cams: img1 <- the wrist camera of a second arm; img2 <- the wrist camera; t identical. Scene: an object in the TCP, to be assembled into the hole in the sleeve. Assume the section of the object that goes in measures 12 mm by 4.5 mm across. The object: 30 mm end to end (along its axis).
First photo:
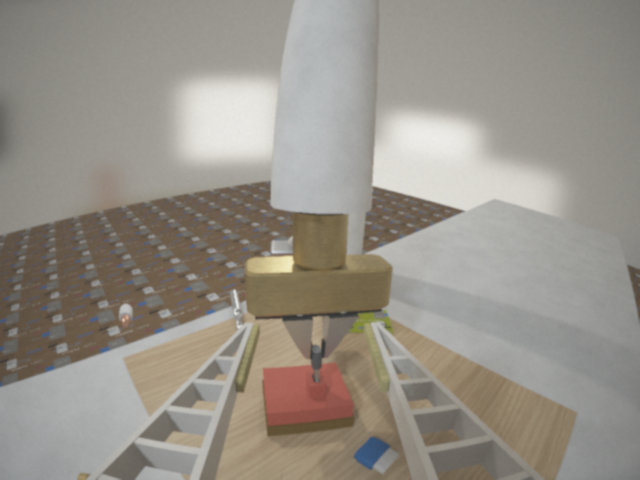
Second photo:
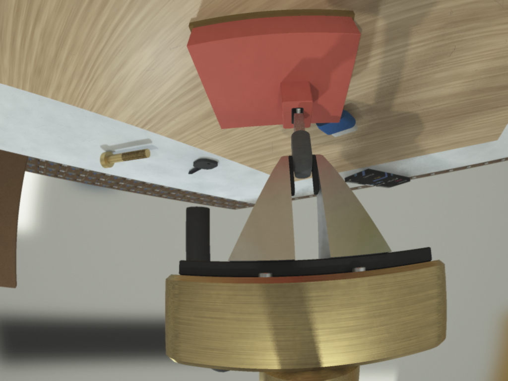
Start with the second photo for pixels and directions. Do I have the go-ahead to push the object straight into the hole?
Yes. It's lined up and straight, so guide it straight in.
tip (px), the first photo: (315, 375)
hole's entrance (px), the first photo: (315, 378)
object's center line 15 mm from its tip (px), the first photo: (316, 362)
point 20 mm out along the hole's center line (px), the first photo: (316, 360)
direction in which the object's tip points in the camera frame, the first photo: [-0.01, 0.98, 0.22]
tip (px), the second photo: (298, 120)
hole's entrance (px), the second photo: (297, 116)
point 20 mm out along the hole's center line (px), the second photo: (300, 149)
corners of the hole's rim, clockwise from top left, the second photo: (292, 108), (302, 108), (301, 122), (292, 123)
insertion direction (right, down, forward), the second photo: [0.00, -0.93, 0.36]
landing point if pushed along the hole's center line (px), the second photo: (297, 116)
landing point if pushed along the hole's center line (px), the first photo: (315, 377)
